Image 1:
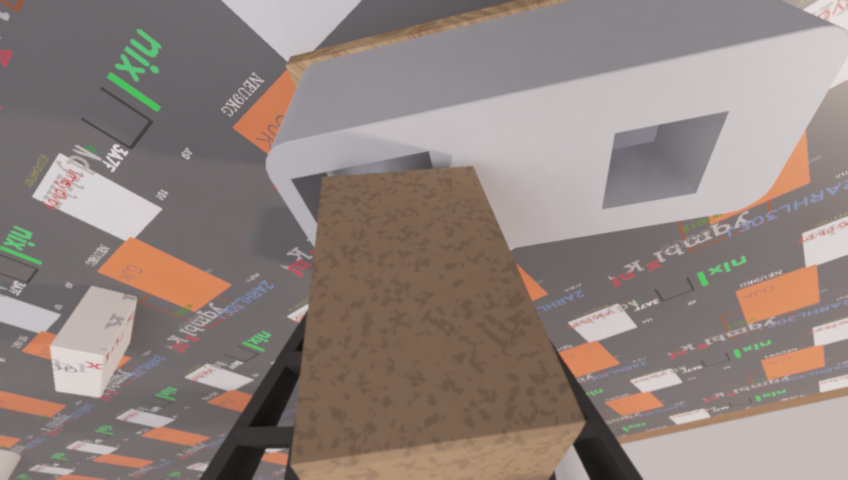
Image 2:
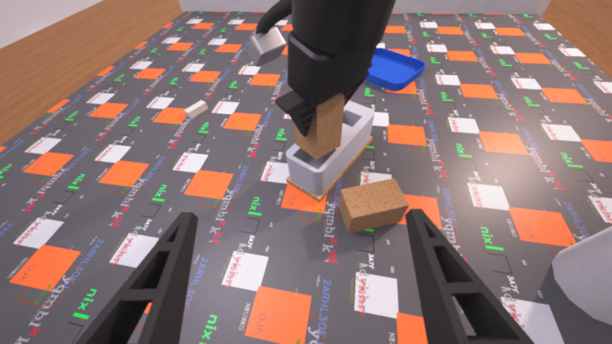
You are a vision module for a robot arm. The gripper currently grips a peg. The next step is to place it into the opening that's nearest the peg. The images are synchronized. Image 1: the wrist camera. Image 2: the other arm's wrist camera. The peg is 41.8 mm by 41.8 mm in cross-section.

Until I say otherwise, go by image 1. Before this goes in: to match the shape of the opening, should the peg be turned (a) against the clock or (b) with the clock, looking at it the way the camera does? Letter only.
a

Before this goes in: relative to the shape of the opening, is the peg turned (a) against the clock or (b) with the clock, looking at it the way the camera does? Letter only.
b

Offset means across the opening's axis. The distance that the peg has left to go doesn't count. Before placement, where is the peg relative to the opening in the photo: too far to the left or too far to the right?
It's too far to the right.

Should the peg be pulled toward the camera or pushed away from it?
pushed

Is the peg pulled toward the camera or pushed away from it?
pulled

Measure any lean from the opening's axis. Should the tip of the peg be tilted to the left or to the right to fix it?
The tip should be tilted to the right.

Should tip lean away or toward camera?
toward

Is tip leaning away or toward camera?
away
